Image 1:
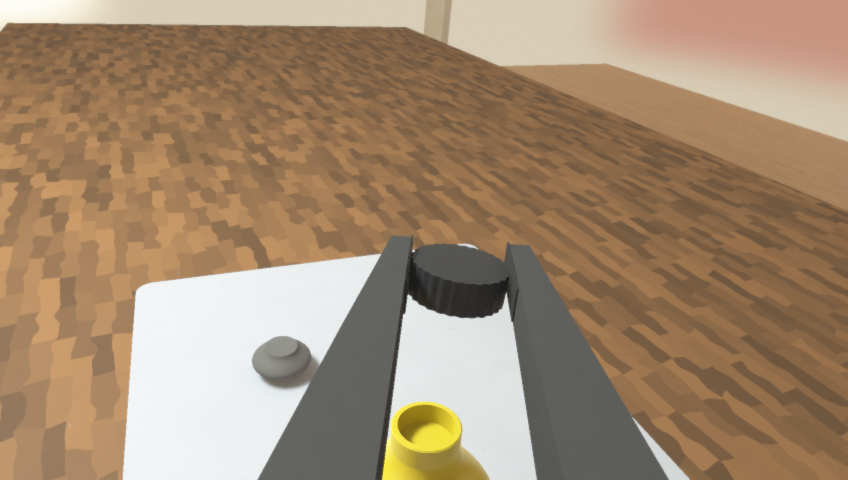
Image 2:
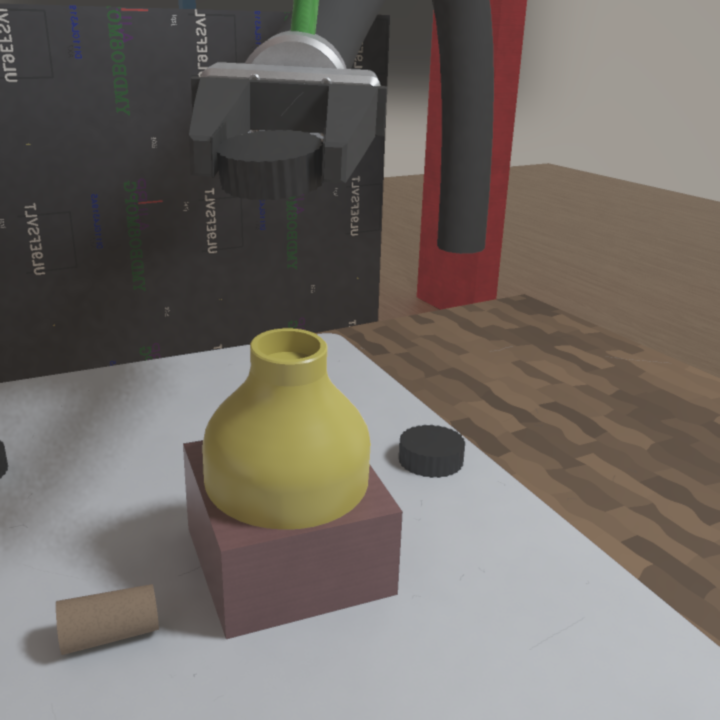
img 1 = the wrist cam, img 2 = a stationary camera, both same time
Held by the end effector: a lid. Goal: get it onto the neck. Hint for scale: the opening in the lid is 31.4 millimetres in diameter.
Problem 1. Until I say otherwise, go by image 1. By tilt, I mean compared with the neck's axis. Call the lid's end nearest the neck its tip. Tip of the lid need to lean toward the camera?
No

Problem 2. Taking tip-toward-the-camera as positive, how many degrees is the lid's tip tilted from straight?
5 degrees
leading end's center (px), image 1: (454, 294)
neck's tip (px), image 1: (426, 424)
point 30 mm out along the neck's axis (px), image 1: (431, 366)
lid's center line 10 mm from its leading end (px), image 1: (459, 269)
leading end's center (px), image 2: (272, 181)
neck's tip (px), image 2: (288, 344)
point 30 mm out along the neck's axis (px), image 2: (290, 272)
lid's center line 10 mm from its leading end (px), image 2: (270, 153)
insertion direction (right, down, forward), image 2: [-0.05, 0.88, 0.47]
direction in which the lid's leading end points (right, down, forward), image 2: [0.03, 0.84, 0.53]
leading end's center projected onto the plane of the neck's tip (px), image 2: (272, 344)
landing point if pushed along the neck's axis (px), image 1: (442, 425)

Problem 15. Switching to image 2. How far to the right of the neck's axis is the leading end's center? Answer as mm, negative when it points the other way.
-6

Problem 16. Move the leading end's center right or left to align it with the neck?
right
